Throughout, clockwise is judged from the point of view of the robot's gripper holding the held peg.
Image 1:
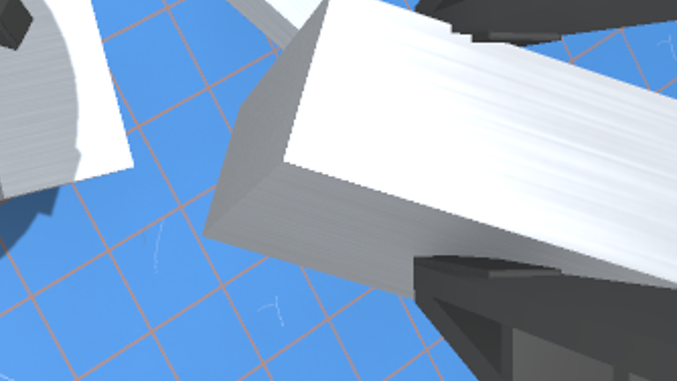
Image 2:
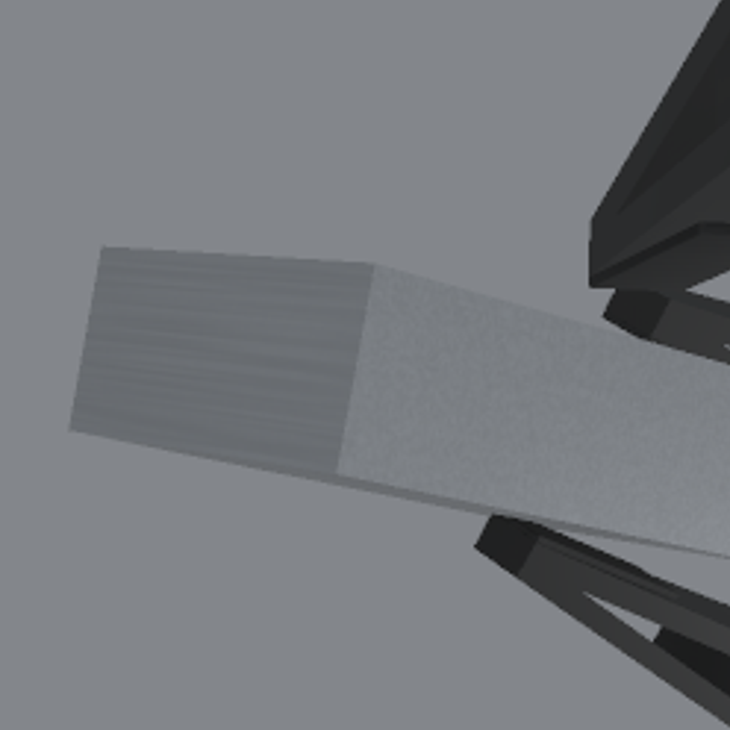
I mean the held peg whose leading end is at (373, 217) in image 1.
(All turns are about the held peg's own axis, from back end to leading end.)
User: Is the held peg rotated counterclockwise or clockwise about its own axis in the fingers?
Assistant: clockwise
